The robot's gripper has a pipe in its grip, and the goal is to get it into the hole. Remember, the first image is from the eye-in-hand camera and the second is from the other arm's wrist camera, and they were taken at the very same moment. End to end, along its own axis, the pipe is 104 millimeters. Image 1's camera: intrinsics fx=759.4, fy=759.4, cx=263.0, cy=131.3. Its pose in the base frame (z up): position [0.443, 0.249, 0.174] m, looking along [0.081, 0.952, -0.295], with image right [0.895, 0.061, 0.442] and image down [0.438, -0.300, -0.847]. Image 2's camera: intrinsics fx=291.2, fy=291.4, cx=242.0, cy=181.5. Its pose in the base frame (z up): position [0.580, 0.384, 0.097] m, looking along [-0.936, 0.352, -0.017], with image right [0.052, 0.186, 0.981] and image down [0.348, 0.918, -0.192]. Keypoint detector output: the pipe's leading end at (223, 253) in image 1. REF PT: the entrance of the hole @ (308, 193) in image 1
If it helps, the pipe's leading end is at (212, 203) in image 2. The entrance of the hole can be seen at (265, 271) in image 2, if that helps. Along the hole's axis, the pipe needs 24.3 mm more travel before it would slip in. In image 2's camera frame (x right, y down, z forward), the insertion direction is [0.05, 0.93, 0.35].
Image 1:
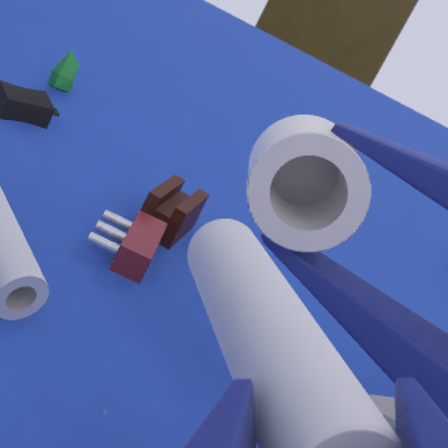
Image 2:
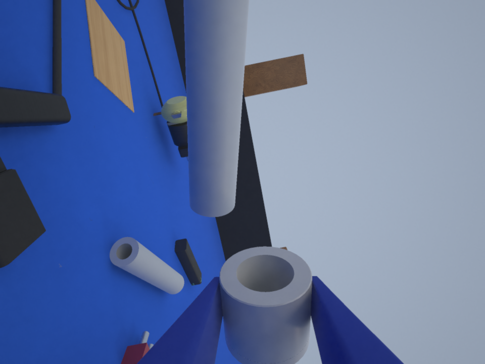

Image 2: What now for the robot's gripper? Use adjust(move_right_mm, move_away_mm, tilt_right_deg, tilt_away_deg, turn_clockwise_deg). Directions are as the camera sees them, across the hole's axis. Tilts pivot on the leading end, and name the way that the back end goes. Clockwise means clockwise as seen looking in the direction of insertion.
adjust(20.1, -17.4, -6, 11, 0)
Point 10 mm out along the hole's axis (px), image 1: (310, 202)
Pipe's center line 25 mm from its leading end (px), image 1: (241, 286)
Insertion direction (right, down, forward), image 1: [0.00, -0.18, 0.98]
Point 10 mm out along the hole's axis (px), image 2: (264, 250)
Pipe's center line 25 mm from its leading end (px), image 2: (213, 150)
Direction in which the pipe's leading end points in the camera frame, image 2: [-0.07, 0.85, 0.52]
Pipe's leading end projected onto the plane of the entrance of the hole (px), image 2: (217, 250)
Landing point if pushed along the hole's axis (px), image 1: (227, 225)
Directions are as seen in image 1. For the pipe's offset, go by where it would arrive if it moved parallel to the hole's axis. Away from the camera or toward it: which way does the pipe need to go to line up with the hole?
toward
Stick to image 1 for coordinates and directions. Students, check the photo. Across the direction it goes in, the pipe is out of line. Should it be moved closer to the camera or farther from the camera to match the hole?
Closer
